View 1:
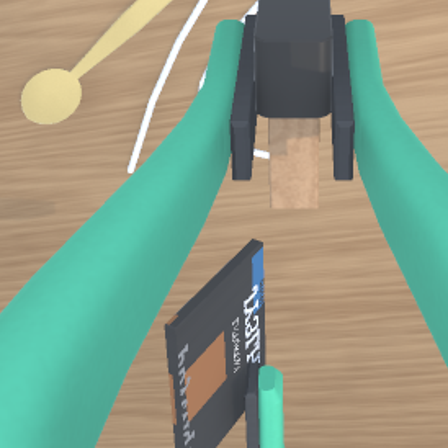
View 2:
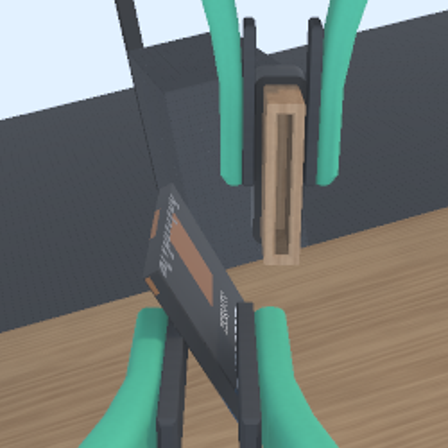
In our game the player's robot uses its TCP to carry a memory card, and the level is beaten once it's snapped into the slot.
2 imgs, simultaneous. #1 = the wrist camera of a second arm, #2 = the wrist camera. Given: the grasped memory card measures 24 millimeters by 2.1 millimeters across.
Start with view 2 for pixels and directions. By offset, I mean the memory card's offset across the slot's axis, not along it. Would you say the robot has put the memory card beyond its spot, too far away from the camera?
Yes
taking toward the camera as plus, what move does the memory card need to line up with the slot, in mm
+1 mm
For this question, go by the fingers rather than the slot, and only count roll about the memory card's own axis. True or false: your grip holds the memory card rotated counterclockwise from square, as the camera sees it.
True
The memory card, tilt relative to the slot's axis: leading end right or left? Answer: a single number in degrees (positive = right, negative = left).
0
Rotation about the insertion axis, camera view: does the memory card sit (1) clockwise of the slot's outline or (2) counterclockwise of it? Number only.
2
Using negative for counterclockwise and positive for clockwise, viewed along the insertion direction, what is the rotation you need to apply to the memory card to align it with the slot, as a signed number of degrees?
+29°
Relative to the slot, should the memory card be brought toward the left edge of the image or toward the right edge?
It should be brought toward the right edge.
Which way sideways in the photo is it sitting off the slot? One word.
left
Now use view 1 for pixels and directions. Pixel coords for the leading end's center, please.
x=216, y=279
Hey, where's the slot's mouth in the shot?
x=295, y=152
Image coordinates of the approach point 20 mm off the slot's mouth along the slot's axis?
x=296, y=265
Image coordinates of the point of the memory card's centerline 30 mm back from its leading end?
x=224, y=420
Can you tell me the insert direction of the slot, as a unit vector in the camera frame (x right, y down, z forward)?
[0.00, -0.91, -0.41]
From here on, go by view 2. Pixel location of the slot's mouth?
x=283, y=187
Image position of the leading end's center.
x=208, y=254
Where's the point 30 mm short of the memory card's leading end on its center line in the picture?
x=204, y=349
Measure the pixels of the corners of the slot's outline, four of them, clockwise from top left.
x=278, y=115, x=293, y=115, x=288, y=254, x=274, y=254
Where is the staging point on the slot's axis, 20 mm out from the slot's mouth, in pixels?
x=291, y=229
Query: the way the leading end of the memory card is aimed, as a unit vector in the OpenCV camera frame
[-0.02, -0.47, 0.88]
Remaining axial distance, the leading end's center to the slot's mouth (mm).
24 mm
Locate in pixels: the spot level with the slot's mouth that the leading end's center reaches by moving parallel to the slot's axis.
x=209, y=200
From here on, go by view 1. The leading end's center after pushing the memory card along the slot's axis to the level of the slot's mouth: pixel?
x=209, y=144
